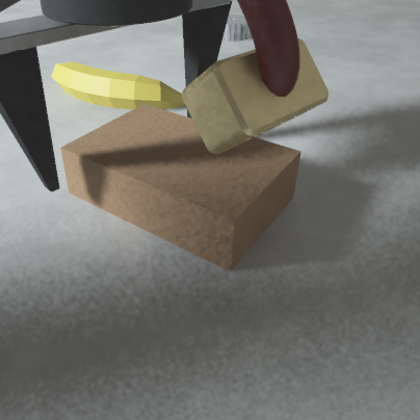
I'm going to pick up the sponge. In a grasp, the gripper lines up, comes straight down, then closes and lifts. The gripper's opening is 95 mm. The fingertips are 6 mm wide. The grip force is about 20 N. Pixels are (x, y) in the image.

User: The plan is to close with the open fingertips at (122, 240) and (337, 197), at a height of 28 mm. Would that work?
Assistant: No
